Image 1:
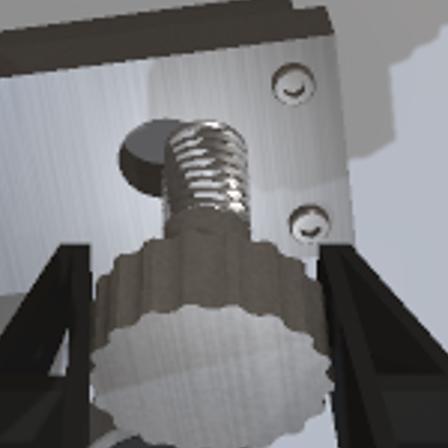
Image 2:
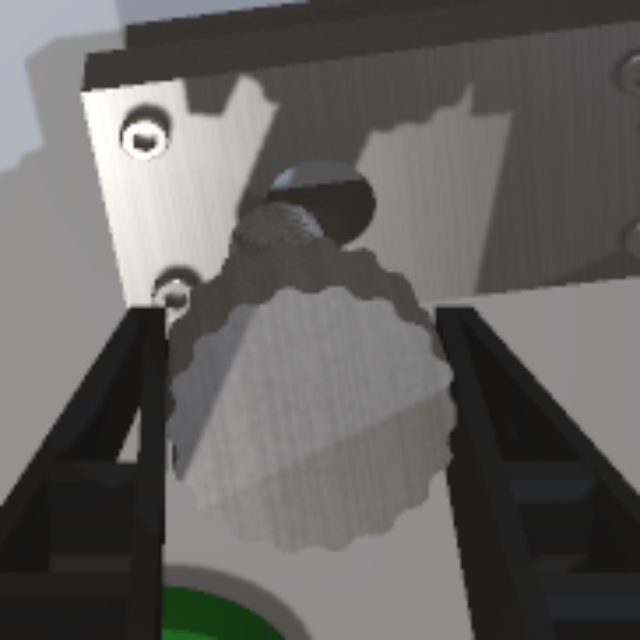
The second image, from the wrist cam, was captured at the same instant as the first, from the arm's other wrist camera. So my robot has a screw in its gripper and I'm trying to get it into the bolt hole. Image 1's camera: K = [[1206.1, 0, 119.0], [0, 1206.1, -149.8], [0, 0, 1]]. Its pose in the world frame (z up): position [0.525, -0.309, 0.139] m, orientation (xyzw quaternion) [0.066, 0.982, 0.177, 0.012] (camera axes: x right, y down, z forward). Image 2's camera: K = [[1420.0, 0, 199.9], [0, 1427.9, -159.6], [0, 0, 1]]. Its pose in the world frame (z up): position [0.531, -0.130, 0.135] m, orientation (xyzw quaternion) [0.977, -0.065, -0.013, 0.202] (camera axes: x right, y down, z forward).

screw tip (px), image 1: [205, 147]
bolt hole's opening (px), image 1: [165, 158]
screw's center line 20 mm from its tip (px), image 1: [207, 291]
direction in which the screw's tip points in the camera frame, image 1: [0.05, -0.54, 0.84]
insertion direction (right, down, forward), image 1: [0.00, -0.35, 0.94]
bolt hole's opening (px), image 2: [320, 206]
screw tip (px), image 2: [275, 245]
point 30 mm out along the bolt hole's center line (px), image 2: [348, 434]
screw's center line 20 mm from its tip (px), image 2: [298, 351]
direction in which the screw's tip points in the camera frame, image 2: [-0.05, -0.19, 0.98]
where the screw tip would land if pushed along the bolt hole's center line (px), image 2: [274, 230]
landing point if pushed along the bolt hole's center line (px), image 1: [204, 137]

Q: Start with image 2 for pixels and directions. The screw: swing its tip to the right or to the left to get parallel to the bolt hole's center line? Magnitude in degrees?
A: 4 degrees right

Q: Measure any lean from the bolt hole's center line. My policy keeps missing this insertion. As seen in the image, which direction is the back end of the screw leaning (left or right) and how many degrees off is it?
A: Right, 4 degrees

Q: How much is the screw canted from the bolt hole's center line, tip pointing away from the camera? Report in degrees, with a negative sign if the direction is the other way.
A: 12

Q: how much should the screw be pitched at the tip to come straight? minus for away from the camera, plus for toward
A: +12°

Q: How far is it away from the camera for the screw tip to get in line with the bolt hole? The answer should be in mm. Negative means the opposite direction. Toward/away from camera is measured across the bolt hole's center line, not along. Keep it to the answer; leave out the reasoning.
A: -3
